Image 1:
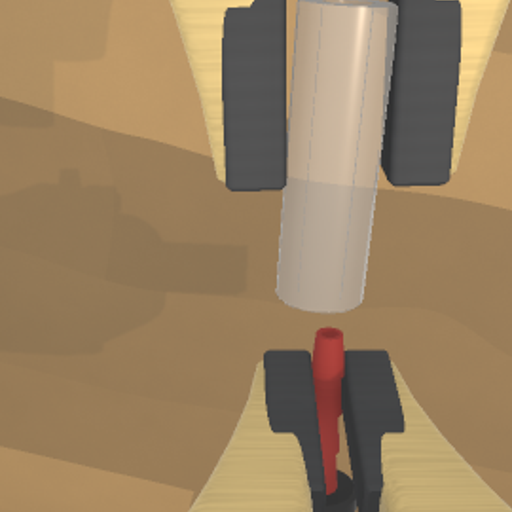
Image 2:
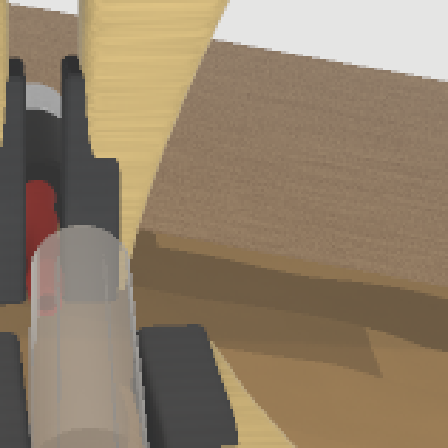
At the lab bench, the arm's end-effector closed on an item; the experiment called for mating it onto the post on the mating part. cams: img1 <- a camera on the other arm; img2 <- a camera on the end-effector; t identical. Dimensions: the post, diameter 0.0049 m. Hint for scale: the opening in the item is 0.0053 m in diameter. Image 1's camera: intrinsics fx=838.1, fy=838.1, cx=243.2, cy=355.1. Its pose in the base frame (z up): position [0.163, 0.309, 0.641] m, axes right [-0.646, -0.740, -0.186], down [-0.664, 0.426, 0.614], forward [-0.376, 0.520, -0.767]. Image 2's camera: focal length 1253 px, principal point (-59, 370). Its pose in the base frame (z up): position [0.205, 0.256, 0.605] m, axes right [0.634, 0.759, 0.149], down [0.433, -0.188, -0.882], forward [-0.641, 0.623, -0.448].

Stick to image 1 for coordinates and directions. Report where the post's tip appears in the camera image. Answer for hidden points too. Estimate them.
(329, 333)
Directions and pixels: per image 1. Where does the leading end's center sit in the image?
(319, 296)
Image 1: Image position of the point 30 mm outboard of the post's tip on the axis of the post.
(341, 115)
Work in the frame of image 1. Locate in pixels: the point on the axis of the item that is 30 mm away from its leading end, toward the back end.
(345, 31)
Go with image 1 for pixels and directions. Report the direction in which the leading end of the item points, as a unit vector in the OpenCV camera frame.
[-0.05, 0.88, 0.46]
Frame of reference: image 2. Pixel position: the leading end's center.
(80, 266)
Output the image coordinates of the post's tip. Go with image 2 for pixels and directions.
(46, 302)
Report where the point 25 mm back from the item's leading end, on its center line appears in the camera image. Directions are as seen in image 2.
(86, 415)
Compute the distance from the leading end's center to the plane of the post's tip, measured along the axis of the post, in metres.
0.0112 m
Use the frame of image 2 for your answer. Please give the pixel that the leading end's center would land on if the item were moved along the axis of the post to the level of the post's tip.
(73, 214)
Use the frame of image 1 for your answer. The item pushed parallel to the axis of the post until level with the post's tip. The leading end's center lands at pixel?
(315, 377)
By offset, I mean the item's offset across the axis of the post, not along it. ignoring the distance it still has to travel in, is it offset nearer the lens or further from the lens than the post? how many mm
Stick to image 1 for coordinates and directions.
nearer the lens, 12.3 mm
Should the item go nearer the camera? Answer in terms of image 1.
No
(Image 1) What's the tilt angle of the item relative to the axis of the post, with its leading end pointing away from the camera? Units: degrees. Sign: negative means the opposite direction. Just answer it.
-1
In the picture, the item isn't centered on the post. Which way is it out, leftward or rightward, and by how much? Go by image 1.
Leftward, 1.6 mm
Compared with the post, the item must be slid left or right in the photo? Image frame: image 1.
Right
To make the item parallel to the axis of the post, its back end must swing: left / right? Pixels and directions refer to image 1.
Left
